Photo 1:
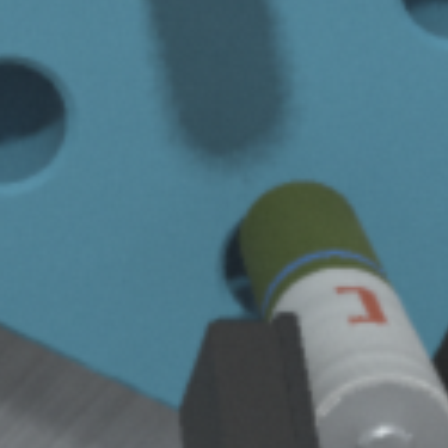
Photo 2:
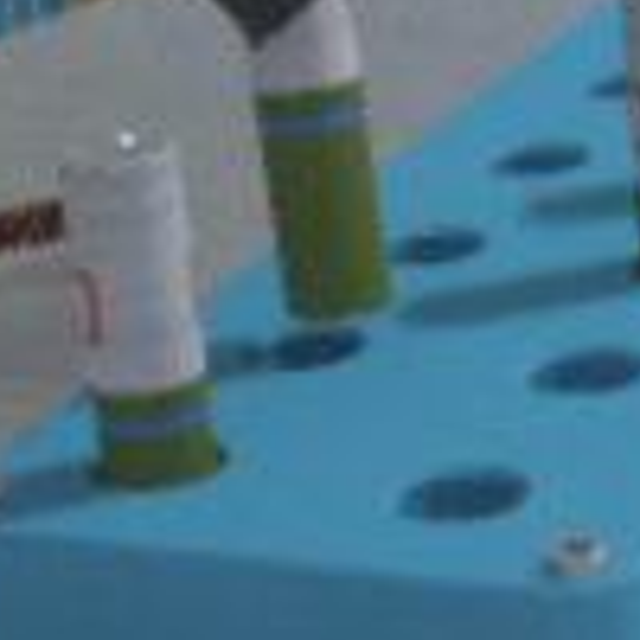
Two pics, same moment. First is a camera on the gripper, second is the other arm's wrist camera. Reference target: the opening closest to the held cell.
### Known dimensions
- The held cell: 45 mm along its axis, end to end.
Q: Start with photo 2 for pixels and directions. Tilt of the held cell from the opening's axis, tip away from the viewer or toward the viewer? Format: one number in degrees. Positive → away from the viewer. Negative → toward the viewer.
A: -6
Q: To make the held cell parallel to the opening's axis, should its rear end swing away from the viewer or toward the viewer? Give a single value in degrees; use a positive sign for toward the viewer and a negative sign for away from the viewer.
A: 6
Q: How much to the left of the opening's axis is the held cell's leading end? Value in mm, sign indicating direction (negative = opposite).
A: -4.1
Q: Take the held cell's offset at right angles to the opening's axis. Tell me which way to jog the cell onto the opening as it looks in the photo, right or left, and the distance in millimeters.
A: Left, 4.1 millimeters
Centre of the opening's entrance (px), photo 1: [286, 265]
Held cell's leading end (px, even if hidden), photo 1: [298, 234]
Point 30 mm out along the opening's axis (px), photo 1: [379, 386]
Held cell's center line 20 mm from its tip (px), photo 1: [331, 316]
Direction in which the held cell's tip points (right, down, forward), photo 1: [0.13, -0.39, 0.91]
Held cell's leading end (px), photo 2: [340, 308]
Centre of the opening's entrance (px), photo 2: [302, 346]
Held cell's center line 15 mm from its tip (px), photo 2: [317, 159]
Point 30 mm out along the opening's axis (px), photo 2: [267, 53]
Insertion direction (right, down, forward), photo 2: [0.14, 0.86, 0.48]
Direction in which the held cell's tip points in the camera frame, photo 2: [0.17, 0.91, 0.38]
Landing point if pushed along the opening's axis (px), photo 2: [343, 341]
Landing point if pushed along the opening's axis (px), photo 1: [288, 223]
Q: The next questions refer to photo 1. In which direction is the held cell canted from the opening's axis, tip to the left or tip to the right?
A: Right
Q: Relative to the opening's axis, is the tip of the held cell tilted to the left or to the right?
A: Right
